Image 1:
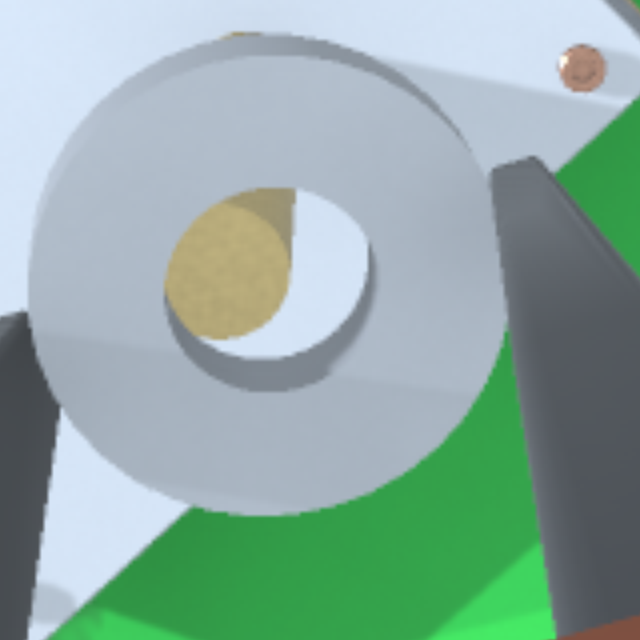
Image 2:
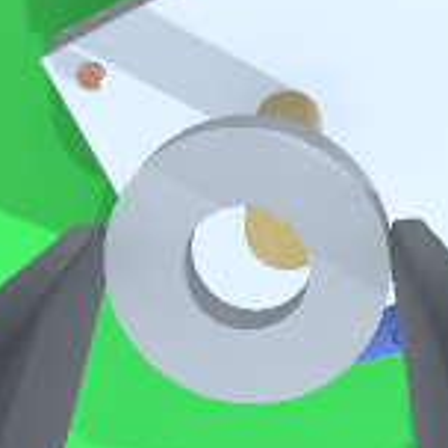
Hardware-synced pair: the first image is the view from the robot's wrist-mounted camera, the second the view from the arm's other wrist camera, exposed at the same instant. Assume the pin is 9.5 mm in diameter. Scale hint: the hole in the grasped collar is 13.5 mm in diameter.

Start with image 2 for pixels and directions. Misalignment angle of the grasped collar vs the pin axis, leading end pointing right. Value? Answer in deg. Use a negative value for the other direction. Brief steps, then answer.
Leading end at (253, 250)
10 mm back along its center line: (240, 280)
If it were straight, that would be at (250, 282)
The difference has a component of 10.5 px left
At about 9.81 px/mm, that's 10.5 / 9.81 = 1.1 mm
Its back end leans asin(1.1 / 10) = 6° that way, so its leading end points right
Answer: 6
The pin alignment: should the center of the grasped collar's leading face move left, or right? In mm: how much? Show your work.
Leading end at (253, 250), pin at (287, 229)
Gap along the axis ≈ 3.8 mm
Pushed straight on, it lands at (254, 239)
Its miss has a component of 32.5 px left
Scale that way ≈ 9.0 px/mm
Offset = 32.5 / 9.0 = 3.6 mm
Answer: Right, 3.6 mm
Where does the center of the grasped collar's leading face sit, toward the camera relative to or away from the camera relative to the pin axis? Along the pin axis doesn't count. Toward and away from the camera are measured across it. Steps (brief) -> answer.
Image 2: leading end at (253, 250), pin at (287, 229)
Image 1: leading end at (265, 260), pin at (219, 272)
Let g be the gap along the axis, d the offset away from image 2's camera, and s the offset to the right in image 2
s ≈ -3.6 mm
In image 2 it looks 2.3 mm out along the axis: 0.31 g + 0.95 d + 0.03 s = 2.3
In image 1 it looks -1.2 mm out along the axis: 0.33 g - 0.87 d + 0.37 s = -1.2
Solving: g = 3.8 mm, d = 1.3 mm
Answer: Away
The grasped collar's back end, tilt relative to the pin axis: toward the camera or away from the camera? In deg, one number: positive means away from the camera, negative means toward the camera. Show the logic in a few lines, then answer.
Leading end at (253, 250)
10 mm back along its center line: (240, 280)
If it were straight, that would be at (250, 282)
The difference has a component of 1.1 px toward the camera
At about 9.31 px/mm, that's 1.1 / 9.31 = 0.1 mm
Its back end leans asin(0.1 / 10) = 1° that way, so its leading end points away from the camera
Answer: -1
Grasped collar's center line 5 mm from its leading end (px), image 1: (271, 285)
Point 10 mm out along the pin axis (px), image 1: (211, 324)
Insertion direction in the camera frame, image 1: [-0.01, -0.27, 0.96]
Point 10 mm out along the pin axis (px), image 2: (287, 259)
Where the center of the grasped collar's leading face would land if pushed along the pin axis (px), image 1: (266, 242)
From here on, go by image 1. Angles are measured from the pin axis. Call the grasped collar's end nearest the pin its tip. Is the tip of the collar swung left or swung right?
It's swung left.
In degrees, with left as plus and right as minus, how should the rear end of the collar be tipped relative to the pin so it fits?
+6°
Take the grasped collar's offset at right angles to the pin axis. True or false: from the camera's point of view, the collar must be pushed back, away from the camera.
True
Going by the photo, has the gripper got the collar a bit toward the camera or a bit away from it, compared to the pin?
A bit toward the camera, 2.5 mm.
